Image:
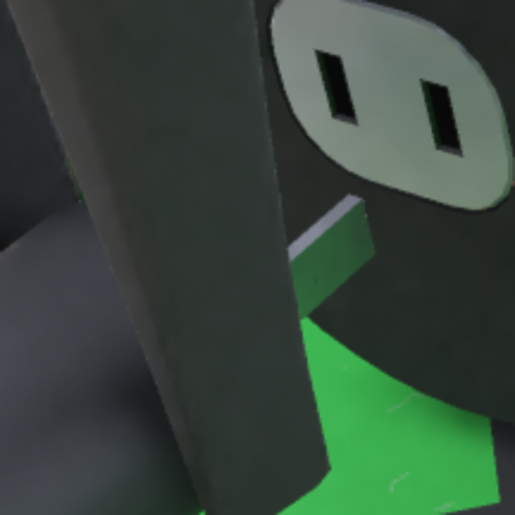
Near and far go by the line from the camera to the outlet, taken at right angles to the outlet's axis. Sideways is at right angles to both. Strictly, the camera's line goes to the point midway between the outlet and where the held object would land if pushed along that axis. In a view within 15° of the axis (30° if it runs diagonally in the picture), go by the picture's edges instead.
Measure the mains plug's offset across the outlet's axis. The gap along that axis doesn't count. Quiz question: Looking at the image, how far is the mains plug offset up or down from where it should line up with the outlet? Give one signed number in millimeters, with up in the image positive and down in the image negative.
-2.4 mm

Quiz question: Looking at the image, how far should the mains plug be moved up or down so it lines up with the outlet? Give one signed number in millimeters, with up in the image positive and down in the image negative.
+2.4 mm

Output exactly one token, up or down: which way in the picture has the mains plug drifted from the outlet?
down

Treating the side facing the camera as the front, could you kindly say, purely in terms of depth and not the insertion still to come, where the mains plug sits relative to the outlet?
Behind it

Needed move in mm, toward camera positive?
2.1 mm
